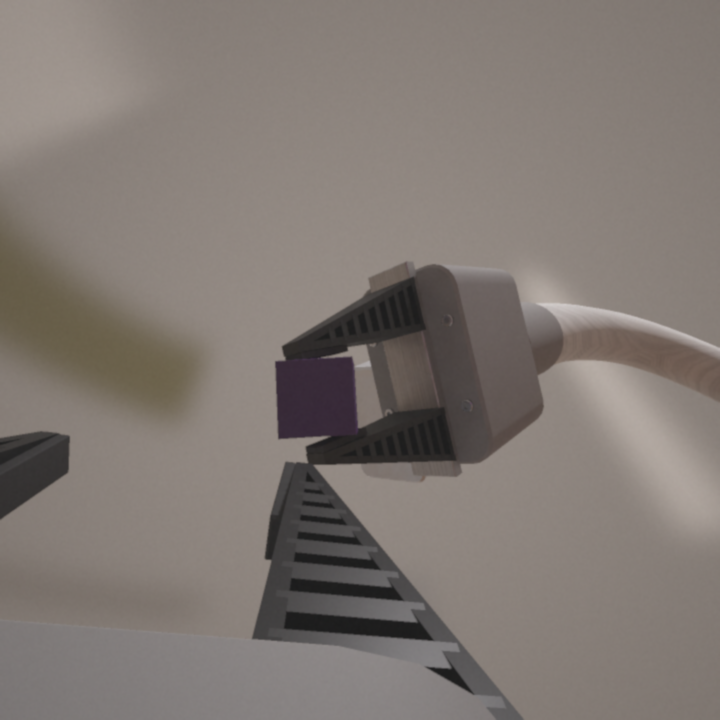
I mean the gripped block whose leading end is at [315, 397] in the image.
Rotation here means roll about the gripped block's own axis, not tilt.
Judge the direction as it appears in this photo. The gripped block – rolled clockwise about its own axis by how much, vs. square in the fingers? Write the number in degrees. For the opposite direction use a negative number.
9
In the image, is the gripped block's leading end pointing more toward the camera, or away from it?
Toward
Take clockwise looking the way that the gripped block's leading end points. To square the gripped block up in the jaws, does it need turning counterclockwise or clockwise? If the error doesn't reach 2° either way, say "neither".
Clockwise
